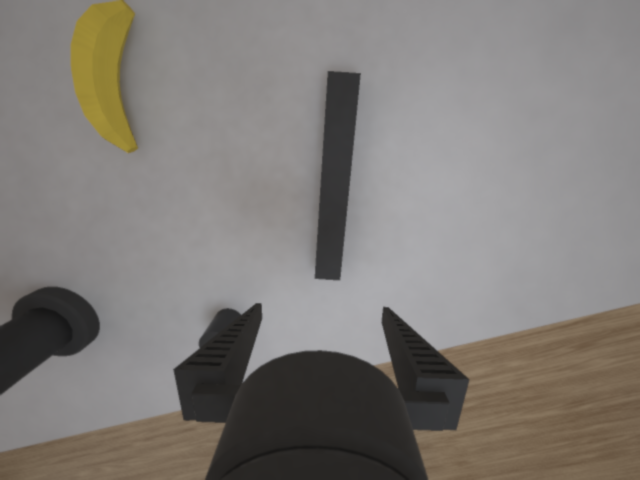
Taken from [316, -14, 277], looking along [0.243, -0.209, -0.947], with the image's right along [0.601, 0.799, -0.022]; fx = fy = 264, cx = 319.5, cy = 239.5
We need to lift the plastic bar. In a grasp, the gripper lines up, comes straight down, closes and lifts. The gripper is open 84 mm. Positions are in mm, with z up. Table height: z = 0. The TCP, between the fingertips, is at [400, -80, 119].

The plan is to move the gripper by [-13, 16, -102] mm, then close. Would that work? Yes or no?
Yes

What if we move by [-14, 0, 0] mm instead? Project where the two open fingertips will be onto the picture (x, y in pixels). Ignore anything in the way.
[249, 296] and [371, 300]

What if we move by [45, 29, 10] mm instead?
[333, 343] and [456, 347]
